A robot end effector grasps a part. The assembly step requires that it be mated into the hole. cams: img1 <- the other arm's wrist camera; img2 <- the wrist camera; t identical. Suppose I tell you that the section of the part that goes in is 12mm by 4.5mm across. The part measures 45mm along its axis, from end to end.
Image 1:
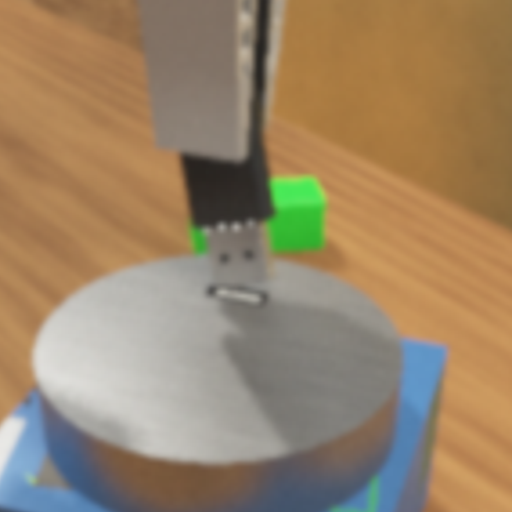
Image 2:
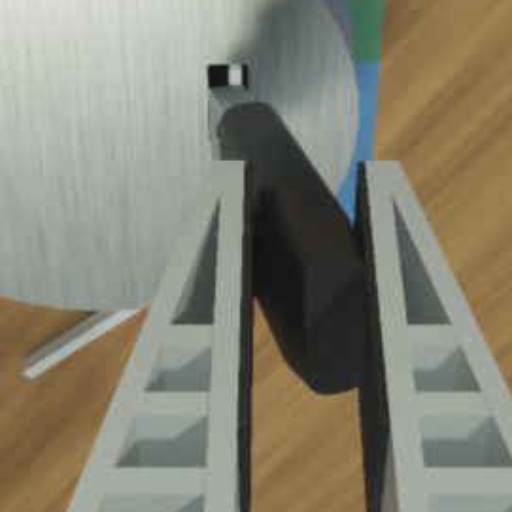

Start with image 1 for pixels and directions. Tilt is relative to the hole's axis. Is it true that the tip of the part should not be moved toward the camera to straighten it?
Yes

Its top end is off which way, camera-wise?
Away from the camera.

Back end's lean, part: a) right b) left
b

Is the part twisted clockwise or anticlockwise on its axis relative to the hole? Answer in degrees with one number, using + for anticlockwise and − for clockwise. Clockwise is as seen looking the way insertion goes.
+1

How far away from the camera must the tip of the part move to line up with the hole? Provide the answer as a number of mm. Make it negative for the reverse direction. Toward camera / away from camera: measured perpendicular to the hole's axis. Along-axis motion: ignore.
+0.5
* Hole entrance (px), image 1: [237, 294]
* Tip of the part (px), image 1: [245, 282]
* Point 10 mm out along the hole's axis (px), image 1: [237, 250]
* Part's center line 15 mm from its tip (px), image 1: [232, 208]
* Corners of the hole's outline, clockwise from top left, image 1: [212, 282], [270, 293], [262, 305], [204, 294]
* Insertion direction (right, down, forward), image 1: [-0.03, 0.83, 0.56]
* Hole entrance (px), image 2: [228, 104]
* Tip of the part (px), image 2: [227, 130]
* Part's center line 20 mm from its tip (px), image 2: [267, 202]
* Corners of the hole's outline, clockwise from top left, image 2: [207, 63], [248, 64], [247, 143], [208, 142]
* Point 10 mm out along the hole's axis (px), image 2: [225, 157]
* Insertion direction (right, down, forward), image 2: [0.00, -0.56, 0.83]
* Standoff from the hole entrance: 3.1 mm
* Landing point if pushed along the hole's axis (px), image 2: [228, 114]
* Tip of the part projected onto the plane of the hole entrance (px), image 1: [245, 295]

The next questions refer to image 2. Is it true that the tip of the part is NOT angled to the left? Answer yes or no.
no

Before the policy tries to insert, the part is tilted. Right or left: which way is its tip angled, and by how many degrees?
Left, 13 degrees
